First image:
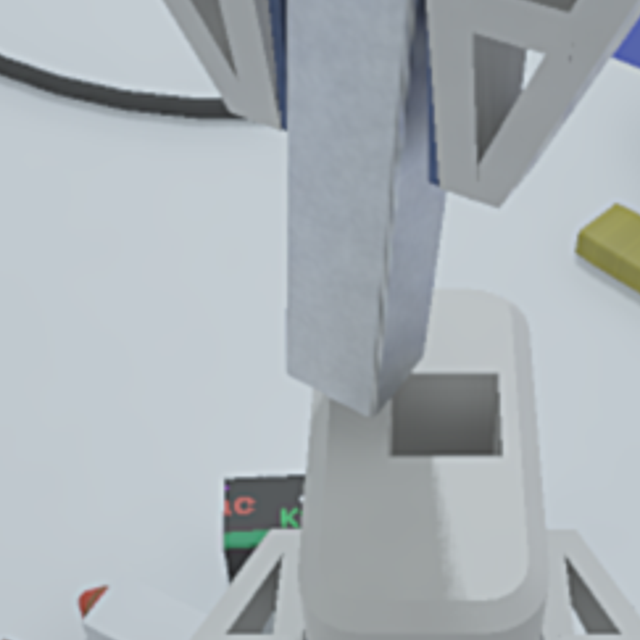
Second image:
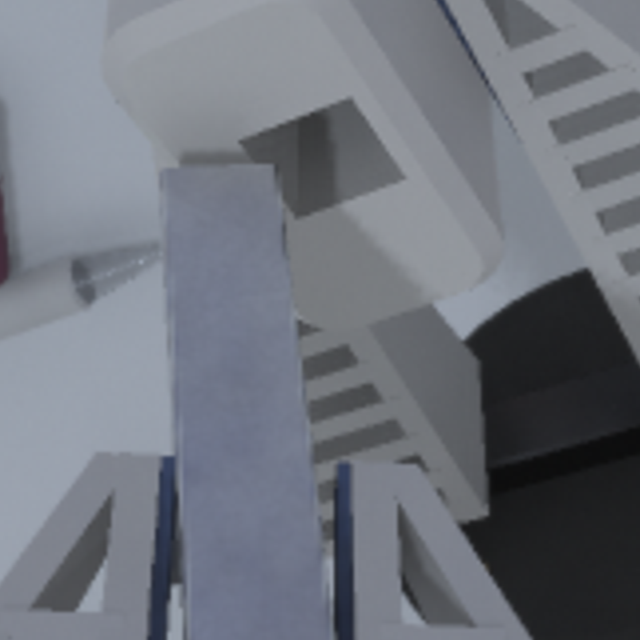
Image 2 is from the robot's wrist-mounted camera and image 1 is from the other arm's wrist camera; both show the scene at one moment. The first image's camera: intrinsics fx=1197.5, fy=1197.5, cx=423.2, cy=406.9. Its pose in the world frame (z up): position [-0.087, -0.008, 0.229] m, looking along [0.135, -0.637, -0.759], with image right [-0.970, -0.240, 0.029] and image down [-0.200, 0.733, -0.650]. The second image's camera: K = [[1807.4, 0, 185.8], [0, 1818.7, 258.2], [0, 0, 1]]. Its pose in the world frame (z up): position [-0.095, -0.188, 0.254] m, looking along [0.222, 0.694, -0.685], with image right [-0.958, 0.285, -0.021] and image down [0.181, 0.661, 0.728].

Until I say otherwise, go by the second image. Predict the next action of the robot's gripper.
Swing the gripped bar's rear end 6° to the left, pivoting on its tip. Turn it 30° anticlockwise, as seen from its rear end. Shift the gripped bar 8.8 mm to the right and 1.8 mm nearer to the camera. Then push it straight in.
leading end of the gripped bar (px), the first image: (356,362)
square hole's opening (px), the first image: (445,413)
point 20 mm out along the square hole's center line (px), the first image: (448,258)
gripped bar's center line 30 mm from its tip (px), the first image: (375,105)
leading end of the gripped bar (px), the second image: (219,208)
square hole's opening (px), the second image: (322,160)
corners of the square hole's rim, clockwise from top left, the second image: (237,141), (350,96), (407,179), (296,219)
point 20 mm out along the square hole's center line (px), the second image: (323,338)
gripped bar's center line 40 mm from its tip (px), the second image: (254,611)
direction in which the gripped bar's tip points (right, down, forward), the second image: [-0.05, -0.72, 0.69]
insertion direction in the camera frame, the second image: [0.05, -0.73, 0.68]
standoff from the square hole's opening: 4.3 mm
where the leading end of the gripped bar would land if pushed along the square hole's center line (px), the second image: (220,172)
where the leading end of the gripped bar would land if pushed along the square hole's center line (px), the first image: (358,392)
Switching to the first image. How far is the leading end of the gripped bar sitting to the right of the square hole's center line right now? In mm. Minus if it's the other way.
-8.5
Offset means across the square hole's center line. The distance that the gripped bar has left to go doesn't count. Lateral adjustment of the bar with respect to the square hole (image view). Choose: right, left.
Right
